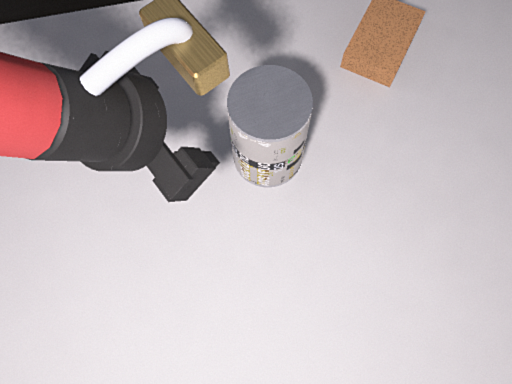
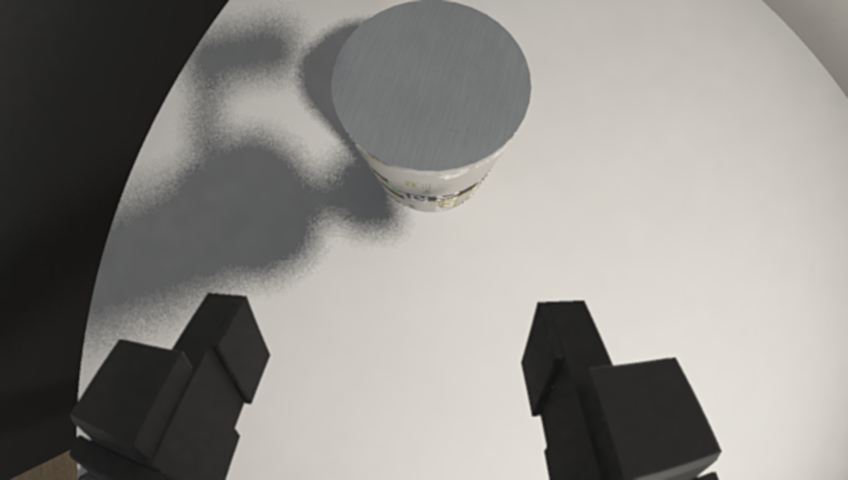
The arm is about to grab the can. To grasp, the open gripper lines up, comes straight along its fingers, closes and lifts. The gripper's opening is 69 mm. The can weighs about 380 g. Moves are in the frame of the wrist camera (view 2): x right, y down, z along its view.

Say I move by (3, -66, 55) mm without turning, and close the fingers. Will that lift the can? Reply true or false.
false

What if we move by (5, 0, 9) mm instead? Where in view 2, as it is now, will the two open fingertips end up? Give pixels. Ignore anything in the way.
(289, 320) and (535, 324)

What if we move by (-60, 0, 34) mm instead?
(169, 296) and (323, 308)
